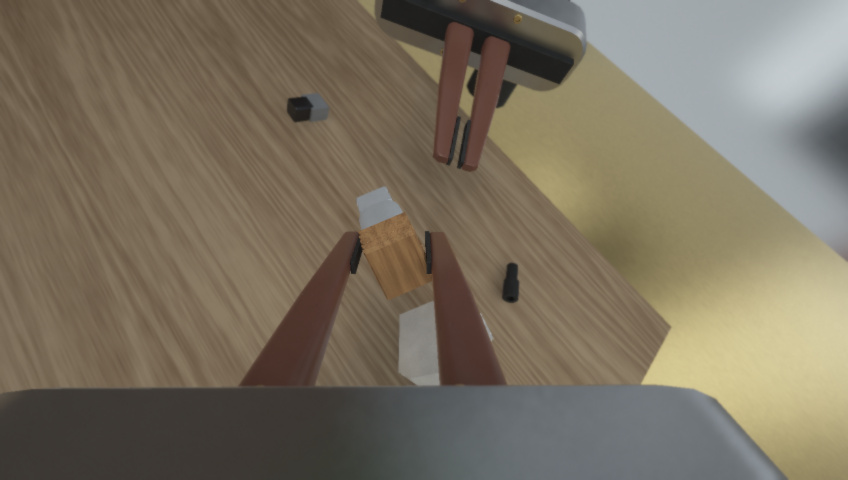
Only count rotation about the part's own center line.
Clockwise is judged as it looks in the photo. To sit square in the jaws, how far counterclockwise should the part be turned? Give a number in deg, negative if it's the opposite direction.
-19
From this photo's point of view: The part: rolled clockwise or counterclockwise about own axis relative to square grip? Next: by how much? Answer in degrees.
Counterclockwise, 19 degrees
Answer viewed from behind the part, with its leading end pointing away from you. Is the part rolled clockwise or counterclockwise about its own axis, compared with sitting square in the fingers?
Counterclockwise
